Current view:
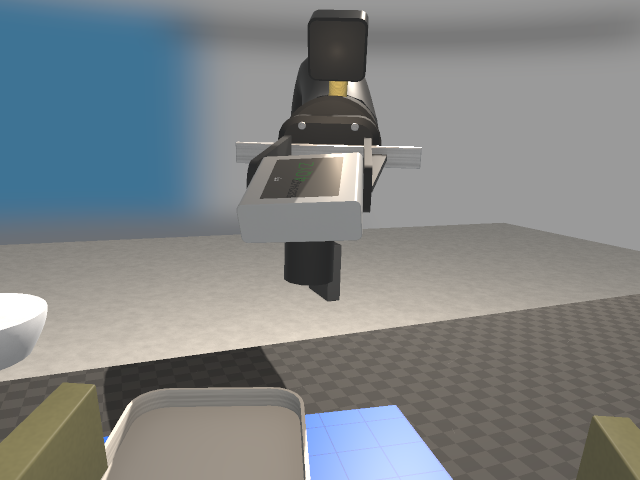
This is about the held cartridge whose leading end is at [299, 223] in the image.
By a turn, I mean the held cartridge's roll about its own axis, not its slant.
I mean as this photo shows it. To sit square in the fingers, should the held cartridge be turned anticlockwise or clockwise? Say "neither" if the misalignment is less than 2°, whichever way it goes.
clockwise

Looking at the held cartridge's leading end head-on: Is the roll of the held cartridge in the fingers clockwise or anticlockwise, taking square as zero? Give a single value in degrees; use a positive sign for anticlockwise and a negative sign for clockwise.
5

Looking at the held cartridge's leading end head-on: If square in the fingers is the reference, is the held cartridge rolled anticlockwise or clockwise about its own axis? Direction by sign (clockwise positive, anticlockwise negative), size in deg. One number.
-5

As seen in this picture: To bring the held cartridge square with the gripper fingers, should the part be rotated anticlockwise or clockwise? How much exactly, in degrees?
5° clockwise
